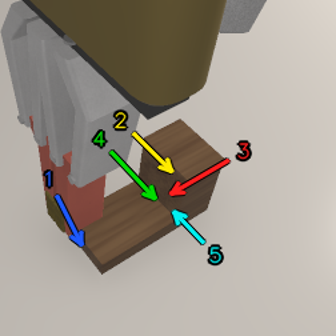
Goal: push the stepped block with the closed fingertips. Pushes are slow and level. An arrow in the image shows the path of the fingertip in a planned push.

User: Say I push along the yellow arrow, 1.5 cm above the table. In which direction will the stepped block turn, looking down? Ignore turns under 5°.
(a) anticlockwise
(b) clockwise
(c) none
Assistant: b
